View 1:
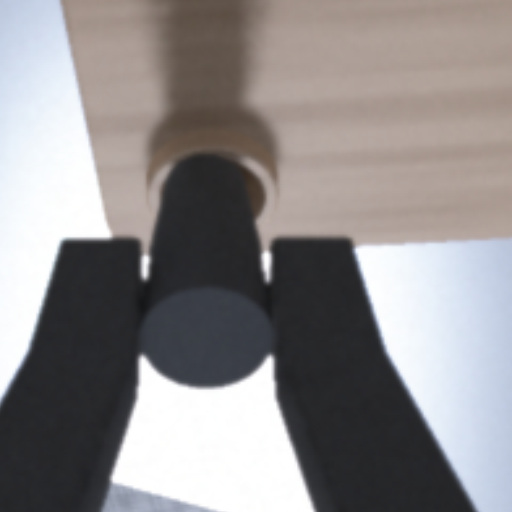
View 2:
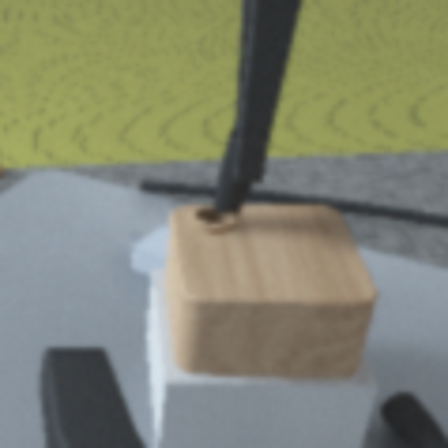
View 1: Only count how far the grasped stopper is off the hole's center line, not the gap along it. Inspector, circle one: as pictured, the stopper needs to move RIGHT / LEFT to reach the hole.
Right
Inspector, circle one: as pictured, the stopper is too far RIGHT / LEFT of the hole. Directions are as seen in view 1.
Left
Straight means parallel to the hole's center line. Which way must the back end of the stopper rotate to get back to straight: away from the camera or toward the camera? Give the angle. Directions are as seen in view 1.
Away from the camera, 9°
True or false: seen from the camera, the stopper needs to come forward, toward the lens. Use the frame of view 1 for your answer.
False
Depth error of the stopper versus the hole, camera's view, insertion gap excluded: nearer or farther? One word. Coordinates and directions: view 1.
nearer
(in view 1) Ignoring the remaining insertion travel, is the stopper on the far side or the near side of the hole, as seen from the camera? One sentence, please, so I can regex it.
It is on the near side.
